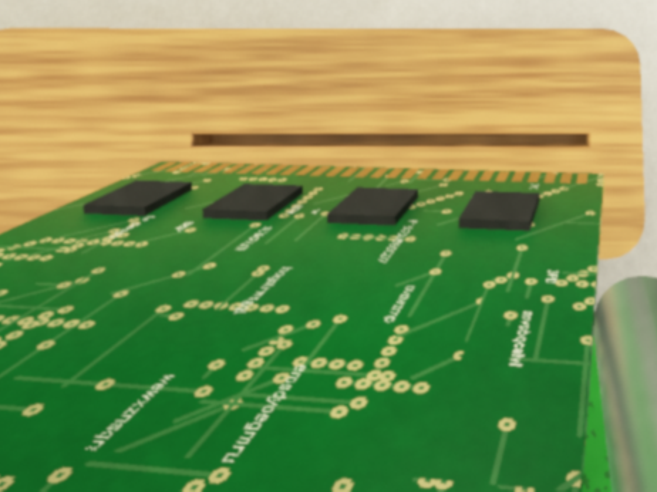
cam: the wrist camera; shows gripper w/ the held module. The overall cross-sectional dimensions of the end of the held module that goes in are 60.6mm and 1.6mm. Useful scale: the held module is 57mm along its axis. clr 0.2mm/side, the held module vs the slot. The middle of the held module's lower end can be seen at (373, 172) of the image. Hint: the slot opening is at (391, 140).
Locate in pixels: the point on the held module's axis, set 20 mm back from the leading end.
(297, 240)
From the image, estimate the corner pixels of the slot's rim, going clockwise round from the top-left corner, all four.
(197, 133), (585, 133), (585, 146), (195, 146)
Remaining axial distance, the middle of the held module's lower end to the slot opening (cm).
Hard to tell from nearly end-on: about 0.8 to 1.9 cm. A side view would settle it.
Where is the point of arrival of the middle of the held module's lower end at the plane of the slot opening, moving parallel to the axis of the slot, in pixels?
(396, 163)
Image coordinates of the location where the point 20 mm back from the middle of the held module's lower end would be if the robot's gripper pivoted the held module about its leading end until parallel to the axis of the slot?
(322, 193)
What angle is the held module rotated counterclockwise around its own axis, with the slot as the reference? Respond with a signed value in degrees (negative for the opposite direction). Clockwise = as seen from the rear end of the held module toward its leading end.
0
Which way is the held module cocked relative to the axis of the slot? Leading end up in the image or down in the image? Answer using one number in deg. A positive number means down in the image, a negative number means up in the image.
-13
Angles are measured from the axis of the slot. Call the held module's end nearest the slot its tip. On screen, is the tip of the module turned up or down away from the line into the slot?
up
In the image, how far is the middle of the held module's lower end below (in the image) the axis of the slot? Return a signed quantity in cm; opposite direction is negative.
0.4
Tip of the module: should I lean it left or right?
Left.
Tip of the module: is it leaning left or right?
Right.
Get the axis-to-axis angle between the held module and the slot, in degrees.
15
